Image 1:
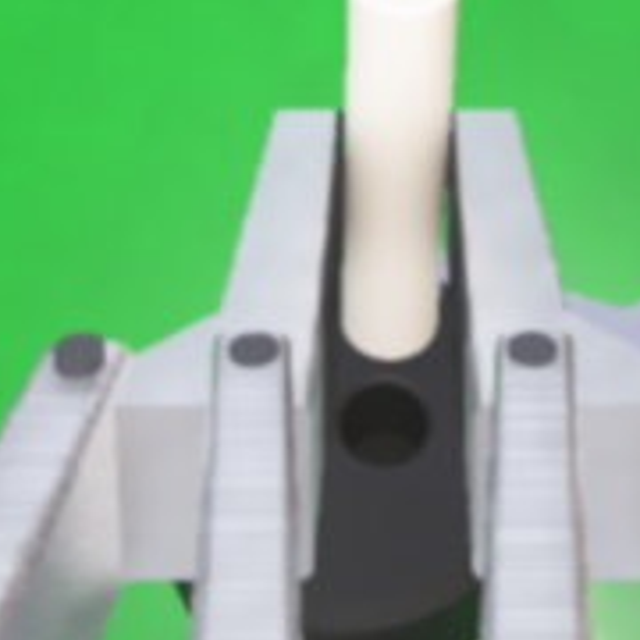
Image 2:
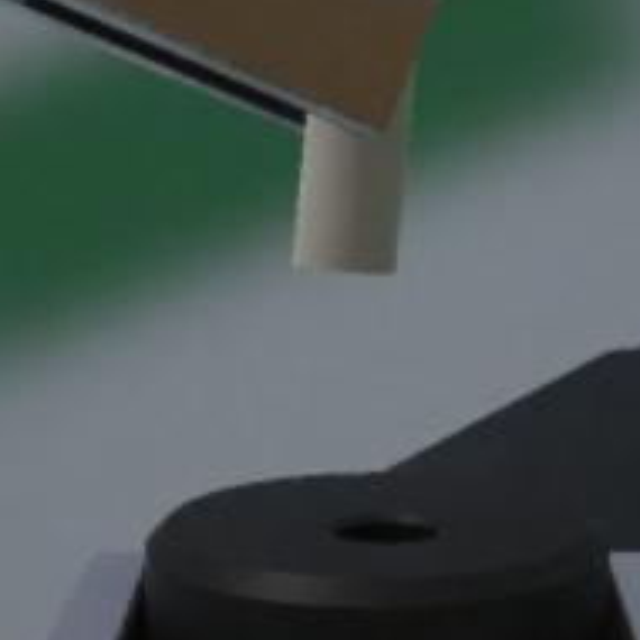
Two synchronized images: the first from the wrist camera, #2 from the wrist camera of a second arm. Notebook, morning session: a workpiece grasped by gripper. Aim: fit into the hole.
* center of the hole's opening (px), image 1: (384, 418)
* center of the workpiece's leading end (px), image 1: (389, 318)
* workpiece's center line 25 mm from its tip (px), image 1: (395, 177)
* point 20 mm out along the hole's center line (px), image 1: (386, 335)
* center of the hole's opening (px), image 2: (386, 527)
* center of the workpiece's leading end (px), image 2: (344, 268)
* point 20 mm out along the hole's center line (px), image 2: (386, 362)
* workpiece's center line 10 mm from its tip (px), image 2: (352, 184)
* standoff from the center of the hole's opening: 31 mm
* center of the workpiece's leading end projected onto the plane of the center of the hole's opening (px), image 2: (344, 531)
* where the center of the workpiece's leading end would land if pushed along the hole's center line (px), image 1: (387, 453)
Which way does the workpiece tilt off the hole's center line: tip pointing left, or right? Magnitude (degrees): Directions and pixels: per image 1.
1.0 deg left
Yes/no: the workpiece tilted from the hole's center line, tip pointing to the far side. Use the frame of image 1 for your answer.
no
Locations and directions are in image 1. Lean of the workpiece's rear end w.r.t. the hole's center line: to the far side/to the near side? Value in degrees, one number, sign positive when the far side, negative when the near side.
5.3
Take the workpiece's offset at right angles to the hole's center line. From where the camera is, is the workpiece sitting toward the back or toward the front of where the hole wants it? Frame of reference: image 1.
front
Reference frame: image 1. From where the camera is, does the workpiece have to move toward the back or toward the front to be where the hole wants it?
back
